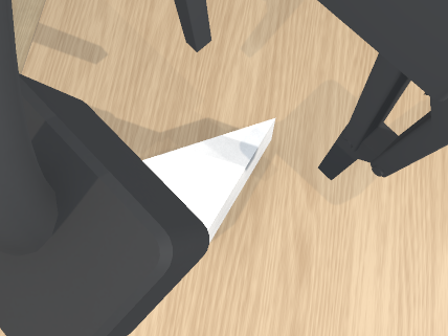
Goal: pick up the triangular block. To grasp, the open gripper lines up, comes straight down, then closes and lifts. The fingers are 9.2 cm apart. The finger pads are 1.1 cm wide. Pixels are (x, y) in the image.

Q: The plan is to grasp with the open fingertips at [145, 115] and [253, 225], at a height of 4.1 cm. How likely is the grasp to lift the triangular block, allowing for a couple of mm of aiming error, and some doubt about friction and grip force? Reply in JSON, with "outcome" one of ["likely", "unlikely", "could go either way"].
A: {"outcome": "unlikely"}
